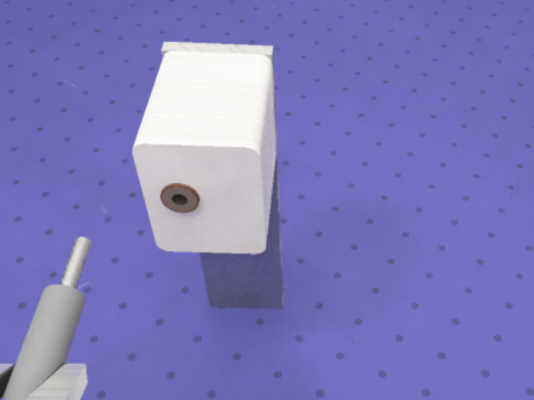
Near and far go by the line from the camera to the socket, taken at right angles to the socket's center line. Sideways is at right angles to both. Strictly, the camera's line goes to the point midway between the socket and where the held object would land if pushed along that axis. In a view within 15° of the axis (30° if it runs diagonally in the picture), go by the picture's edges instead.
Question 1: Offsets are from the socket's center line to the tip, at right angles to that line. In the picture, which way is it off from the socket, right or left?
left

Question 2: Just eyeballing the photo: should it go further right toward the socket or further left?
It should go further right.

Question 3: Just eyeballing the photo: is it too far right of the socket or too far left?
It's too far left.

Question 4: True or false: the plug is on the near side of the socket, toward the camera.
True

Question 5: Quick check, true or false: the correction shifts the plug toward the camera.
False

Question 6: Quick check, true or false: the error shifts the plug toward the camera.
True
